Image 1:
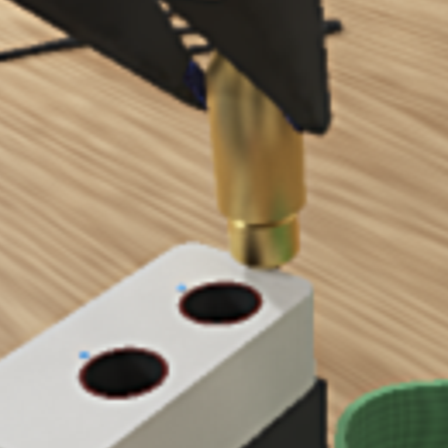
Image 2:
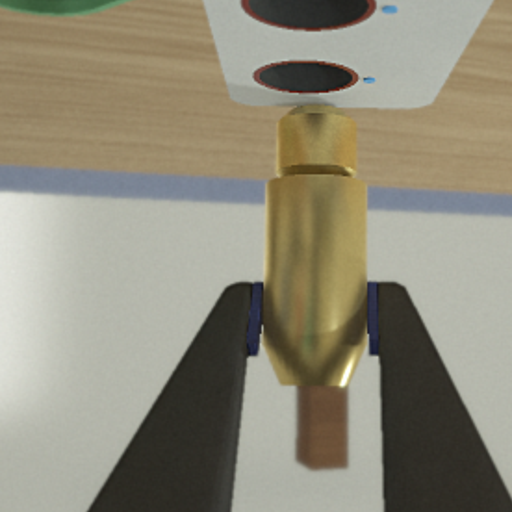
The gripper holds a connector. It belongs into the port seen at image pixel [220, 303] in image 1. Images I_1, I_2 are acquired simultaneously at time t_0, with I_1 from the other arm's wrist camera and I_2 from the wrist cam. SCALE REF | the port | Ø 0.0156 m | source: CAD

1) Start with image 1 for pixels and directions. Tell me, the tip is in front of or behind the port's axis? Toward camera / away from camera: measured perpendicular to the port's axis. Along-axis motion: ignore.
behind
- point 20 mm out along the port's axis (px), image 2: (305, 195)
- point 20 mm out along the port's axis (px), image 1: (214, 217)
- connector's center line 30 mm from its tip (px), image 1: (256, 131)
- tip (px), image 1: (265, 257)
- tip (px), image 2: (317, 113)
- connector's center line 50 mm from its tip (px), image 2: (314, 384)
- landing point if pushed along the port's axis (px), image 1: (265, 261)
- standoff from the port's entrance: 0.9 mm
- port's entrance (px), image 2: (306, 77)

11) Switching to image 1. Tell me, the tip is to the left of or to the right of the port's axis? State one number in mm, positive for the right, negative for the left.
10.1

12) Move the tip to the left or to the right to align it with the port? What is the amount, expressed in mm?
left, 10.1 mm

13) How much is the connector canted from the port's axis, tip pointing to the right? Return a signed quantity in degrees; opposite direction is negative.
1

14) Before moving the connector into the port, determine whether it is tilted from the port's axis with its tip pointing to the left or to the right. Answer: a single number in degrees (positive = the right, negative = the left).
1

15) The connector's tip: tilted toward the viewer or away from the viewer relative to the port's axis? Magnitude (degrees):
away, 2°

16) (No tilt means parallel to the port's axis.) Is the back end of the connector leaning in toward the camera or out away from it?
toward
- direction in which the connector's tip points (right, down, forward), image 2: [0.00, -0.98, 0.20]
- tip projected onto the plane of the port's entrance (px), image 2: (317, 108)
